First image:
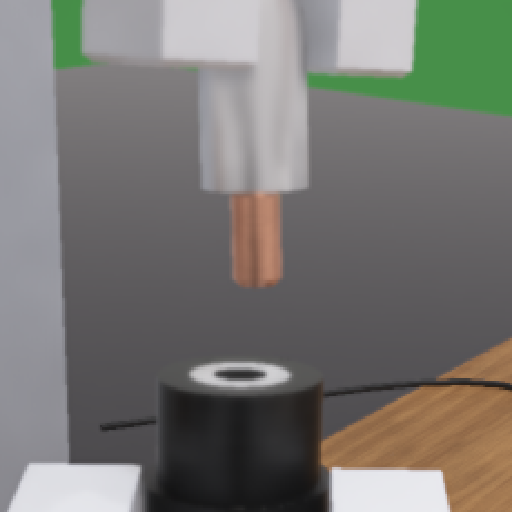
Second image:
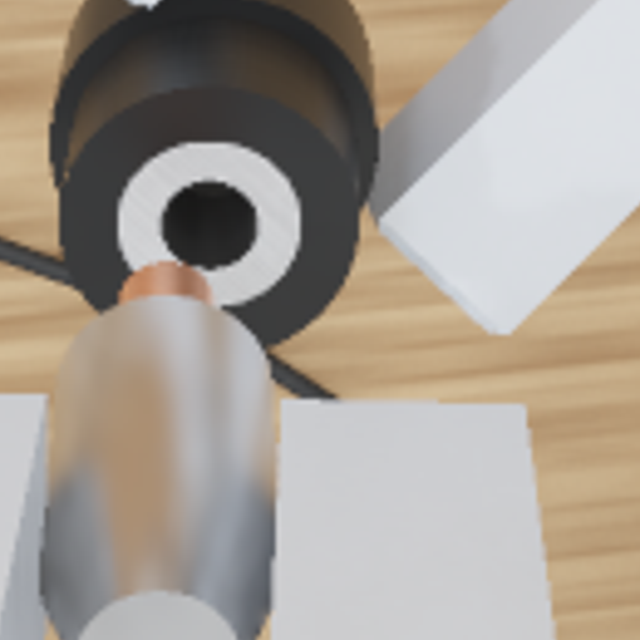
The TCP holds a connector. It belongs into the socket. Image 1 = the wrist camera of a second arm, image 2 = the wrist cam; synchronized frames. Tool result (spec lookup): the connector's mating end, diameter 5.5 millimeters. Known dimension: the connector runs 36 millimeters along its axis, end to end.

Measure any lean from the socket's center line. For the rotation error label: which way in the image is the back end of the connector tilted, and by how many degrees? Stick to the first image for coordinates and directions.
Left, 2°
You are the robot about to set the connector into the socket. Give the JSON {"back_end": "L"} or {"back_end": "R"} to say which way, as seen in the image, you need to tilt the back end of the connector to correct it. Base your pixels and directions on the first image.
{"back_end": "R"}
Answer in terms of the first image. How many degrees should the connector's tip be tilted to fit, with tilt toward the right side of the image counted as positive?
-2°
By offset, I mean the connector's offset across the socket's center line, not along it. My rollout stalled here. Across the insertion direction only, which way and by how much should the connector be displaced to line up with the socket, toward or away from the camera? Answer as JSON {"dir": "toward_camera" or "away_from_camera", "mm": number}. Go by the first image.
{"dir": "toward_camera", "mm": 1}
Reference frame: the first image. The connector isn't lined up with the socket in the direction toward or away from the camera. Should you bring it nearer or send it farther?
Nearer
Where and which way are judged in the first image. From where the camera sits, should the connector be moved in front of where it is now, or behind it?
in front
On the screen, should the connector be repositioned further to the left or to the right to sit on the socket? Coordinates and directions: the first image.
It should be repositioned further to the left.
